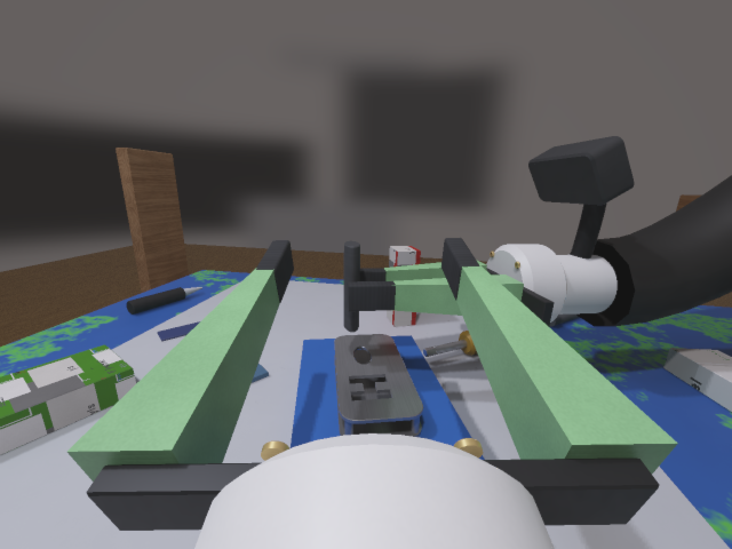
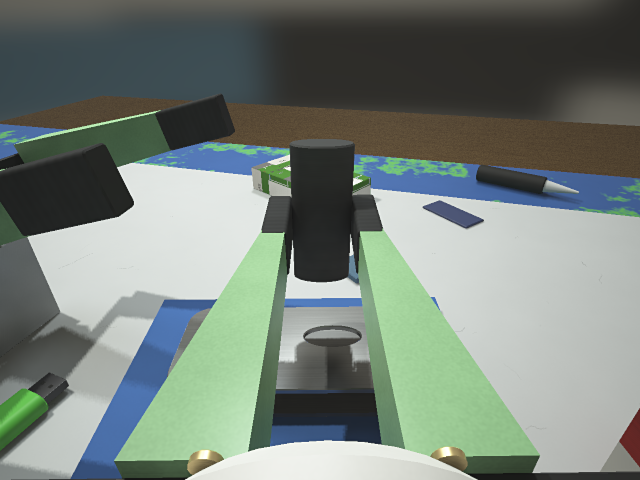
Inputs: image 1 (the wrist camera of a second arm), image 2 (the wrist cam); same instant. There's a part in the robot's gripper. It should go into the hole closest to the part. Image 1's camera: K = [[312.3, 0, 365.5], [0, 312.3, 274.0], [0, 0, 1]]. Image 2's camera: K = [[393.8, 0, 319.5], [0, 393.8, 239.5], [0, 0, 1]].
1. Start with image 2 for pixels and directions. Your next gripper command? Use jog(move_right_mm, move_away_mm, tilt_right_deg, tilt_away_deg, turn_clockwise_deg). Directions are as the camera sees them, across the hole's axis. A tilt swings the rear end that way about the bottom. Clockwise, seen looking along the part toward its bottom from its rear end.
jog(5.1, -9.4, -1, 0, 0)
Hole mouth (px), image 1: [362, 354]
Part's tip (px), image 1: [351, 325]
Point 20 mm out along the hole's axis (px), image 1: [362, 331]
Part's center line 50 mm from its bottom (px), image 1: [352, 259]
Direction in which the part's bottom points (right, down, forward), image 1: [-0.02, 0.97, 0.26]
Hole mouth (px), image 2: [332, 335]
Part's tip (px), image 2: [321, 275]
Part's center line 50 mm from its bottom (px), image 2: [322, 171]
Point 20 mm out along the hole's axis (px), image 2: [332, 302]
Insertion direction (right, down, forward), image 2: [0.01, 0.86, 0.51]
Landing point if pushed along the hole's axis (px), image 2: [321, 321]
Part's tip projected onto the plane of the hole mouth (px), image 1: [350, 358]
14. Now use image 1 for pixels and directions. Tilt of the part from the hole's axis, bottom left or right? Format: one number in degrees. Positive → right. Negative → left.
0
